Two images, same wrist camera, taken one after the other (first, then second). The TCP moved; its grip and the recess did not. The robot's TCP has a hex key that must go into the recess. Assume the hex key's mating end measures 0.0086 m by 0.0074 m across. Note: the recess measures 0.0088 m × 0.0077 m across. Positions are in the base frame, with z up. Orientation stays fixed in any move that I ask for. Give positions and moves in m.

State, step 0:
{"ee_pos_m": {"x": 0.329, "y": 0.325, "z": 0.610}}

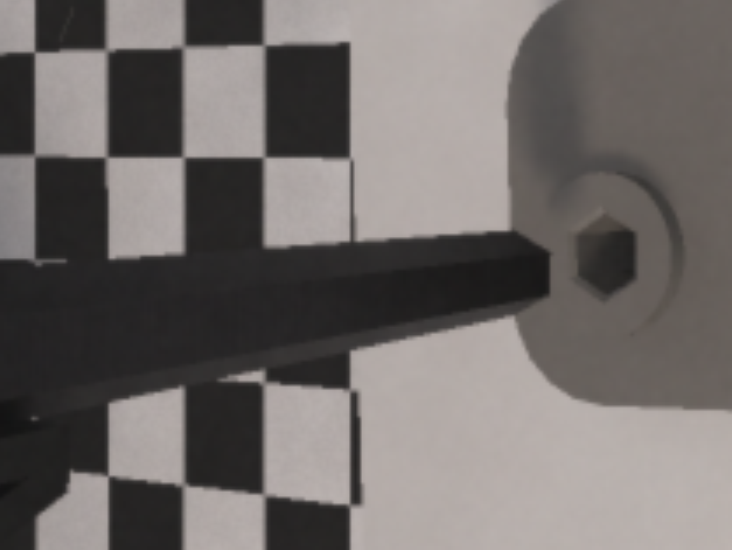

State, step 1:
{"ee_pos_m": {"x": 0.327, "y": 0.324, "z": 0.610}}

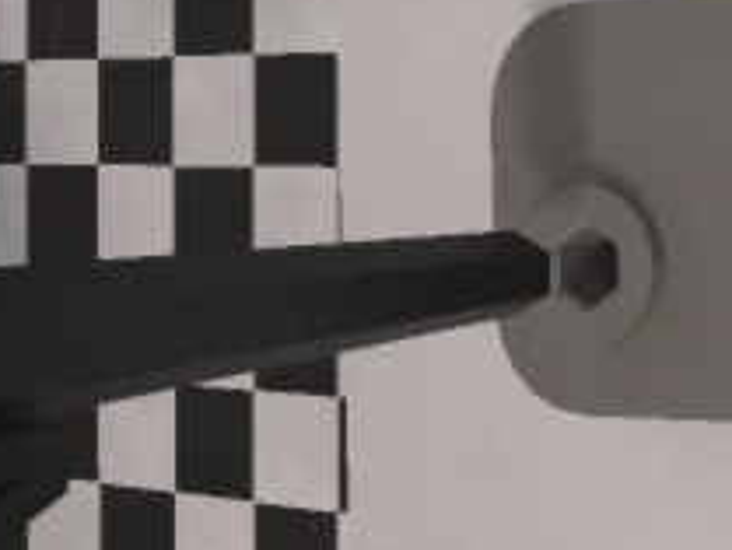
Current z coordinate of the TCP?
0.610 m
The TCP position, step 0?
{"x": 0.329, "y": 0.325, "z": 0.610}
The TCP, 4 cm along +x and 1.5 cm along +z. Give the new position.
{"x": 0.367, "y": 0.324, "z": 0.625}
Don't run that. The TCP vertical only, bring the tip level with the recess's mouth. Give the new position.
{"x": 0.327, "y": 0.324, "z": 0.600}
